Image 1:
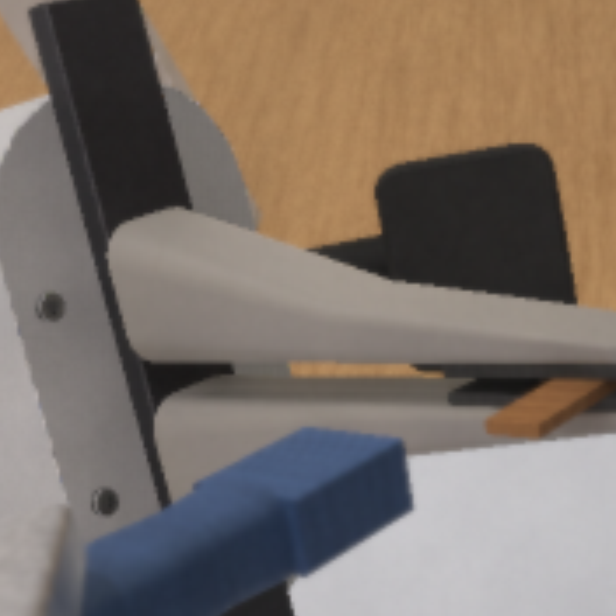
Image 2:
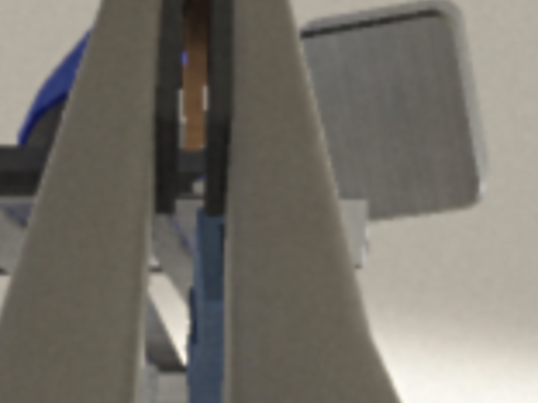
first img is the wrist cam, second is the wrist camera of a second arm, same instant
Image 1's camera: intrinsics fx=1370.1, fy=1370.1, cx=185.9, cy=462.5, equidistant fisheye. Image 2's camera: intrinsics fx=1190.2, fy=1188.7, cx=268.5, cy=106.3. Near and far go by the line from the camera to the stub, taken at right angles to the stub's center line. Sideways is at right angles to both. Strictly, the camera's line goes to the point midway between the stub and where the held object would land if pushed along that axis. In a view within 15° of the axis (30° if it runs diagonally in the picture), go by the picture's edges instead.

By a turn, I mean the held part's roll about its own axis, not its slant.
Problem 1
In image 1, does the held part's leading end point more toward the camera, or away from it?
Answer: Away

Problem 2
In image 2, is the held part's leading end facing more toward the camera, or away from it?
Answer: Toward
